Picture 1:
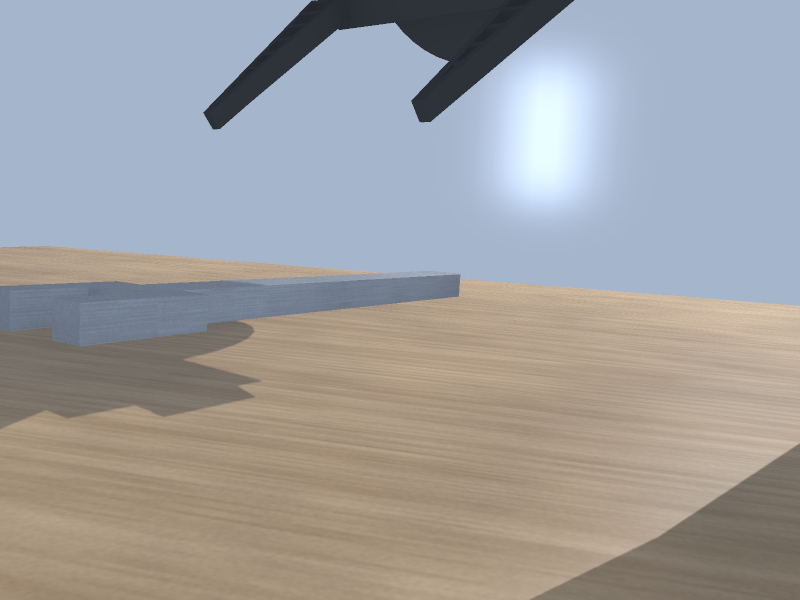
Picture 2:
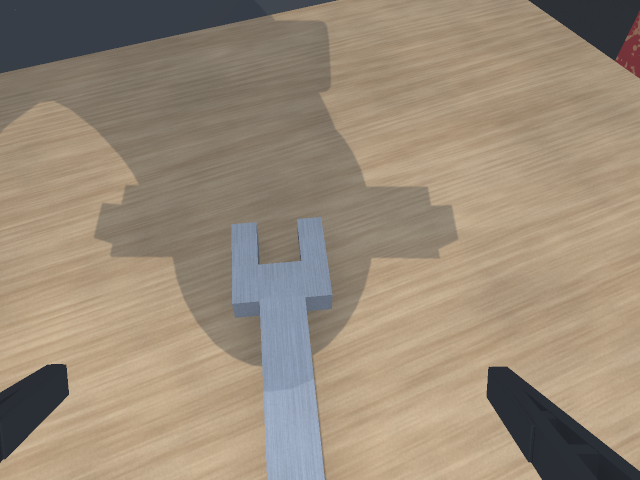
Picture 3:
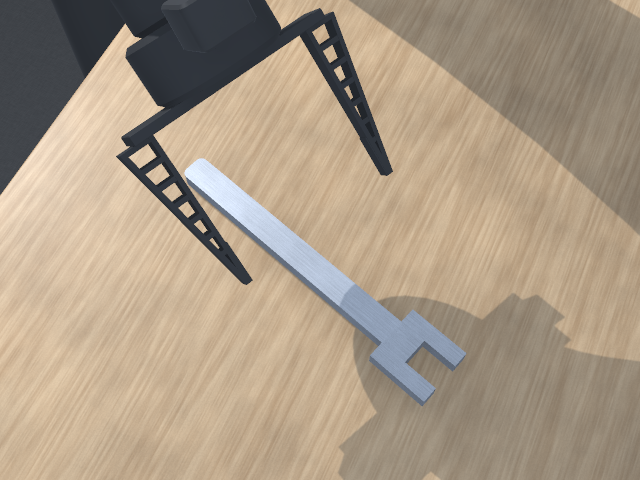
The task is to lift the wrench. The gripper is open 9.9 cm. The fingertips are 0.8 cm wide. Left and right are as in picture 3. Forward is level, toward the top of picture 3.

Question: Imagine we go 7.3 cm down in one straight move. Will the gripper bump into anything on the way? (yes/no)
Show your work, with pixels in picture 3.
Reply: Path of the gripper's tip: (319, 225) to (320, 278)
Height above the table: 6.9 cm to -0.4 cm
After 6.7 cm, a finger hits the table at (256, 321).
Answer: yes
